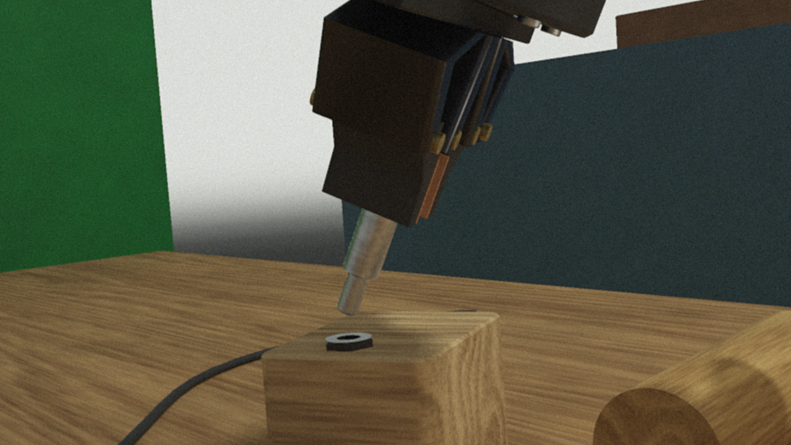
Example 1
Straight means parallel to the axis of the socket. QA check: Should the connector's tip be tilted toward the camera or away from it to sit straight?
The tip should be tilted 10.9° toward the camera.

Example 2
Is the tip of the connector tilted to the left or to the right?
The tip is tilted to the left.
